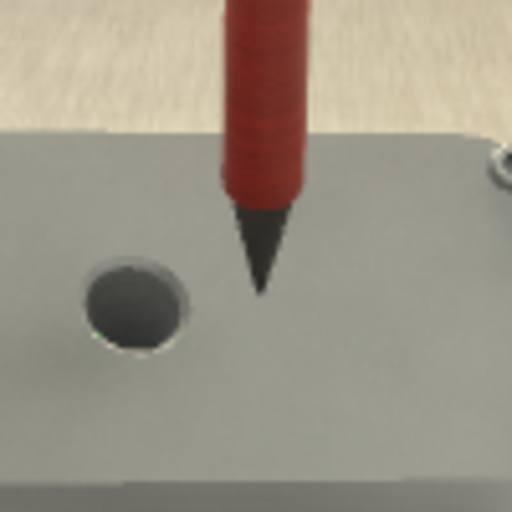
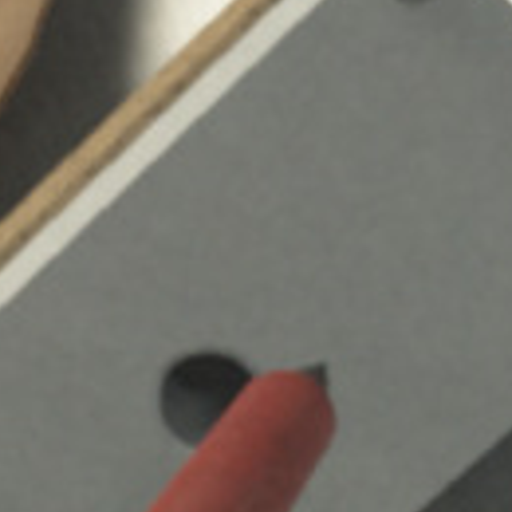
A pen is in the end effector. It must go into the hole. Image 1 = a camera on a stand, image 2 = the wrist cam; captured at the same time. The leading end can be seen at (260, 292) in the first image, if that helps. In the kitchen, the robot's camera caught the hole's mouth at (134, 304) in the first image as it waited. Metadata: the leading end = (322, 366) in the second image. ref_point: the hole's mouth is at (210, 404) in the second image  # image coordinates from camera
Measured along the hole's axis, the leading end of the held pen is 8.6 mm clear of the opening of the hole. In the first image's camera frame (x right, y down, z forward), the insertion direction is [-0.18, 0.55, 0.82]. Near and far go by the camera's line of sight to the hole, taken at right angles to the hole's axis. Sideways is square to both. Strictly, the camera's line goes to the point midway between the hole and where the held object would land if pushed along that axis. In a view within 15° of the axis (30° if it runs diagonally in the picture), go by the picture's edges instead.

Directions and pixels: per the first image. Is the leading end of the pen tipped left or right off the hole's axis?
Right
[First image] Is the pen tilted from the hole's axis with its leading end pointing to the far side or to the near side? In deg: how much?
3° to the near side
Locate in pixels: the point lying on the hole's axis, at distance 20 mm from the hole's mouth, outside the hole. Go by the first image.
(169, 218)
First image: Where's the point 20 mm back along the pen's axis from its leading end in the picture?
(262, 184)
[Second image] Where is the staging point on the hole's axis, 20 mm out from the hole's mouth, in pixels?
(217, 453)
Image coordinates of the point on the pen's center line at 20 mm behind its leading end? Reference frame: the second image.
(288, 414)
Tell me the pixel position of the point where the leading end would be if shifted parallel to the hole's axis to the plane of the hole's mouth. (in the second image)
(315, 348)
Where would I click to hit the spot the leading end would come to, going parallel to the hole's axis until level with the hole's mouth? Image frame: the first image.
(243, 328)
